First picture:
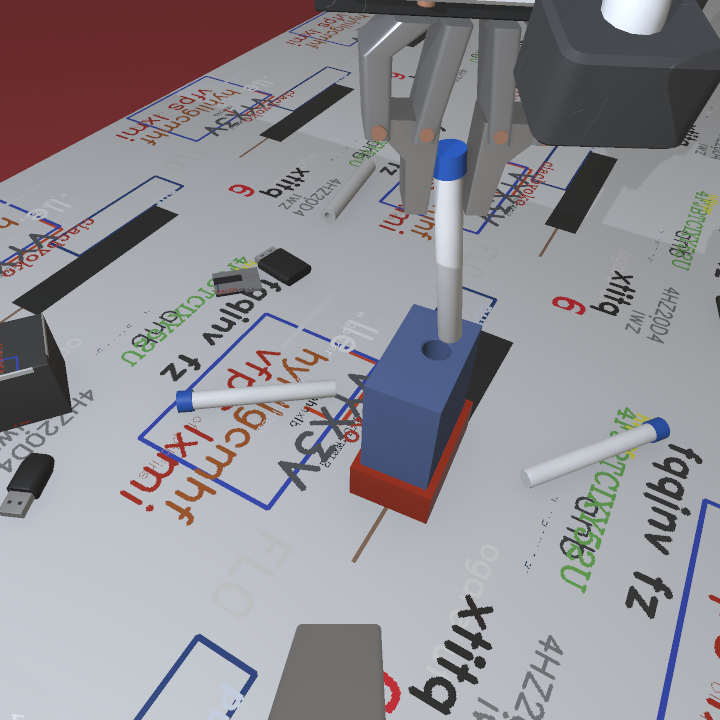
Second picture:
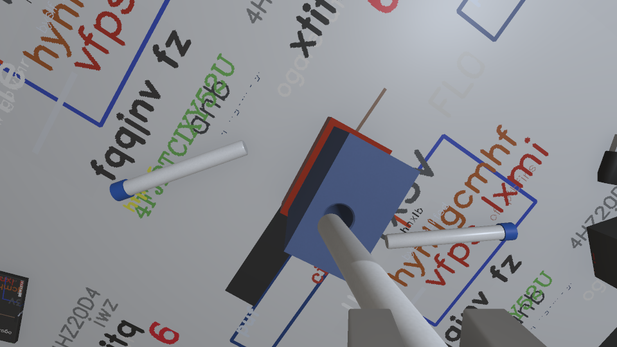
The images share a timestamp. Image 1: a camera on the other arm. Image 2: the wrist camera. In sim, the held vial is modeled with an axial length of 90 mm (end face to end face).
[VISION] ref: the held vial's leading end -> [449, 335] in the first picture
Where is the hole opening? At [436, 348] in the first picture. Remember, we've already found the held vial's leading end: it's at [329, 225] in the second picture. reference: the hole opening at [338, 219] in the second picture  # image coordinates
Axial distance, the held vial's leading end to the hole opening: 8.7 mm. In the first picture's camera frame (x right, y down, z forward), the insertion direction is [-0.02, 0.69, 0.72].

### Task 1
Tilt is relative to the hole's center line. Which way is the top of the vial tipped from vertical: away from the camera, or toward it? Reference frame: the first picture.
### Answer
toward
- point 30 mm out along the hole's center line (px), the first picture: [445, 298]
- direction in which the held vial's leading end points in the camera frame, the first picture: [0.11, 0.67, 0.74]
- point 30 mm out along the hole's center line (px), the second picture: [349, 248]
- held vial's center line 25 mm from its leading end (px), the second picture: [347, 250]
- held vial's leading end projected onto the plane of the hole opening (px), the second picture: [327, 218]
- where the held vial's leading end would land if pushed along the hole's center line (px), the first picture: [447, 349]
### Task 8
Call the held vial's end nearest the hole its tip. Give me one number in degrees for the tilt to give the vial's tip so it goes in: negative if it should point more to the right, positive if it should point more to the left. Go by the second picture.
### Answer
-7.8°
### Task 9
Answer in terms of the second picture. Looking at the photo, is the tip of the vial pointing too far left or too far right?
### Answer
It's pointing too far left.
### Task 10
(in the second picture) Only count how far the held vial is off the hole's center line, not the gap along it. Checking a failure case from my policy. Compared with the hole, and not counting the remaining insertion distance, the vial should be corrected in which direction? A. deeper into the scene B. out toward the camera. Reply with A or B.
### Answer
A
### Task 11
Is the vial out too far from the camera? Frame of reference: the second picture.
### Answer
No
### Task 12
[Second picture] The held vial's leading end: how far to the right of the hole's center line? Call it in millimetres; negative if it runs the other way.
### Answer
-4.4
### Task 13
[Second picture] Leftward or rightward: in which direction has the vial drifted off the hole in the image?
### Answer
Leftward
